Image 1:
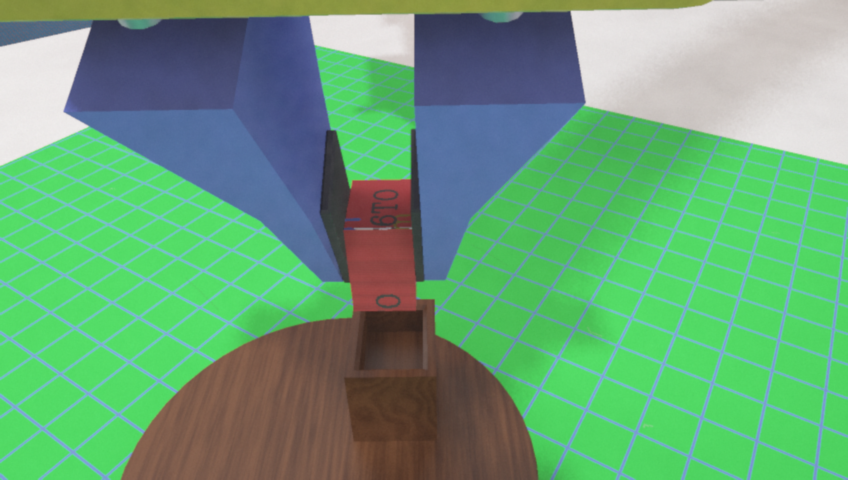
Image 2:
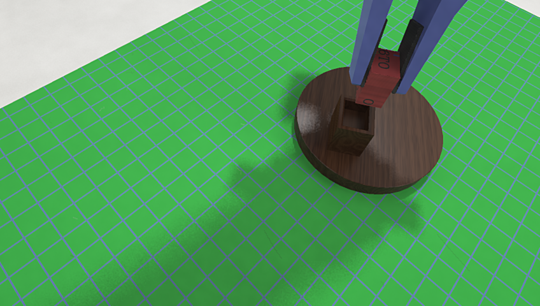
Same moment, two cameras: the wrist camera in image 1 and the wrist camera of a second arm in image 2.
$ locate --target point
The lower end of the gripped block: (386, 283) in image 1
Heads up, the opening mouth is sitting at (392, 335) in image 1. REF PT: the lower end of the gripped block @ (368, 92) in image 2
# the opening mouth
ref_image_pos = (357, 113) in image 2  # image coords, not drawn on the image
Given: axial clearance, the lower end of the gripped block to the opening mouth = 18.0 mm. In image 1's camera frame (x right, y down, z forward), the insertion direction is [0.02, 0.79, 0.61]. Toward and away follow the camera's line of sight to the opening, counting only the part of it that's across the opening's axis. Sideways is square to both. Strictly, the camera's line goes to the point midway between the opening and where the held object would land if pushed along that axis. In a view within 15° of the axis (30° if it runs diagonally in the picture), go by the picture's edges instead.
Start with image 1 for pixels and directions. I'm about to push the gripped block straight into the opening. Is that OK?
Yes. It's lined up and straight, so guide it straight in.
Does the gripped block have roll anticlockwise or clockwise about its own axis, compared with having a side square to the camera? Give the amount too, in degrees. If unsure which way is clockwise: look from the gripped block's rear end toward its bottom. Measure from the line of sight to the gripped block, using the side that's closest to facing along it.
Clockwise, 6°
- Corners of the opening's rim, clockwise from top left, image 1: (365, 308), (423, 307), (422, 366), (358, 366)
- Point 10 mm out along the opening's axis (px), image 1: (390, 306)
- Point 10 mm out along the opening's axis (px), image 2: (362, 103)
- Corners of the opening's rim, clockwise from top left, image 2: (345, 98), (370, 103), (369, 129), (343, 124)
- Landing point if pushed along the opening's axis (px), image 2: (357, 113)
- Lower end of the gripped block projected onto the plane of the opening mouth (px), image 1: (391, 337)
